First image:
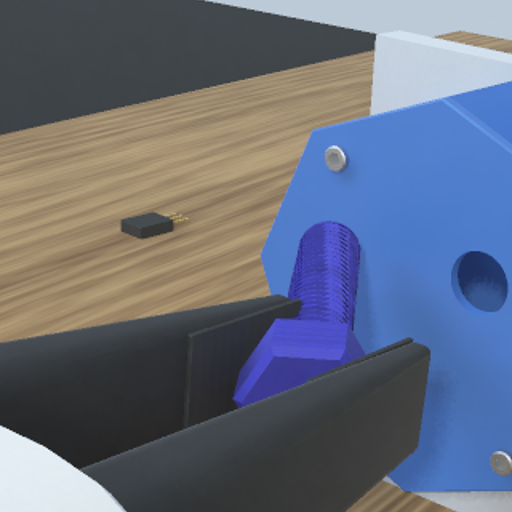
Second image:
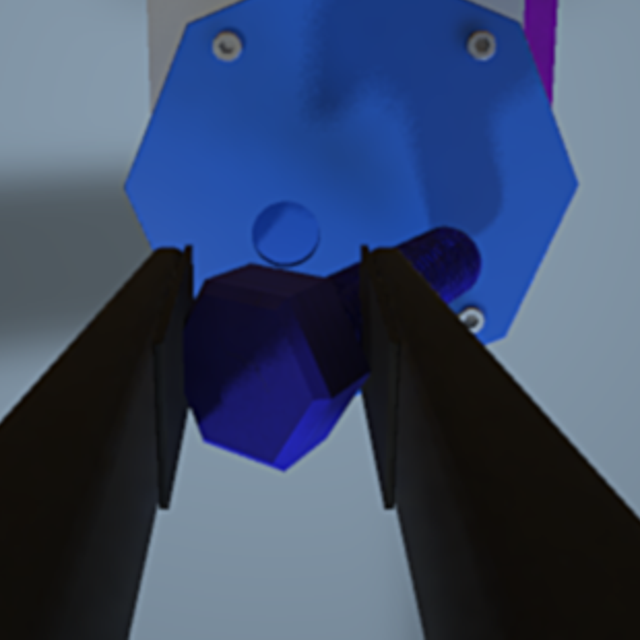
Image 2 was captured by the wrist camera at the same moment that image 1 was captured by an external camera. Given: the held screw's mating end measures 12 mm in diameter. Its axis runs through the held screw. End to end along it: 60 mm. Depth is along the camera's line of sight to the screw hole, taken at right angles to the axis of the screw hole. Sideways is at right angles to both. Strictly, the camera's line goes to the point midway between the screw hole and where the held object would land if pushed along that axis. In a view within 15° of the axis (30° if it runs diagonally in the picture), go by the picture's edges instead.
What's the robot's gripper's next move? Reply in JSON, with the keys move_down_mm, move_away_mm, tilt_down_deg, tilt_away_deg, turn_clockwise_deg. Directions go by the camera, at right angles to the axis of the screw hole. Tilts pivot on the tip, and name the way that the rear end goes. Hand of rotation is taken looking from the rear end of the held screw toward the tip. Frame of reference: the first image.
{"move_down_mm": 17.0, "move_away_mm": -22.0, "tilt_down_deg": -21, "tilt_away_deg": 28, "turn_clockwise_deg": 0}
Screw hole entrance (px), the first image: x=479, y=283
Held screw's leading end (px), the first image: x=329, y=248
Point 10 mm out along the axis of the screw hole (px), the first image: x=450, y=297
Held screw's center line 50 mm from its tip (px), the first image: x=310, y=373
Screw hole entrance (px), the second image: x=285, y=234
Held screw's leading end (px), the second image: x=449, y=259
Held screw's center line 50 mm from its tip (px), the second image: x=290, y=347
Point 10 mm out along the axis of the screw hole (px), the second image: x=287, y=251
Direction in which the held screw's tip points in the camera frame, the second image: [0.56, -0.08, 0.83]
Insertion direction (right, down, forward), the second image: [-0.01, -0.16, 0.99]
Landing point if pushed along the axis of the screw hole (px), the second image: x=437, y=243
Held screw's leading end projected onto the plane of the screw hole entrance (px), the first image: x=360, y=237
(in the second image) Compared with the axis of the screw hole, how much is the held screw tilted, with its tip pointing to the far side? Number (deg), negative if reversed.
18.2
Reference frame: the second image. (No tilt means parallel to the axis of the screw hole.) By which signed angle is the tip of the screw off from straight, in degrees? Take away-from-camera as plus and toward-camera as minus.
+18.2°
